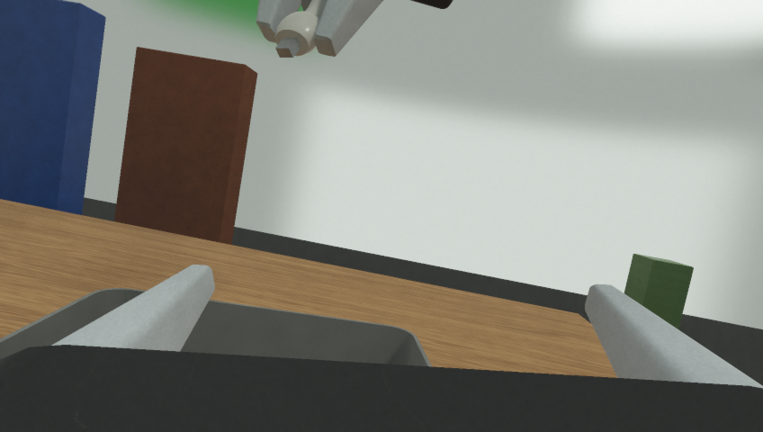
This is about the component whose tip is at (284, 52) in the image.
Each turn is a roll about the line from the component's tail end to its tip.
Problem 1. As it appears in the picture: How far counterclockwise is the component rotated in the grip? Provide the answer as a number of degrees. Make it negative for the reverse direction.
15.6

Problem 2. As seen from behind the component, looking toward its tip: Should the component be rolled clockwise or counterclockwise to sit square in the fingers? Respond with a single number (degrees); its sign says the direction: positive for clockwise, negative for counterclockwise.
-15.6
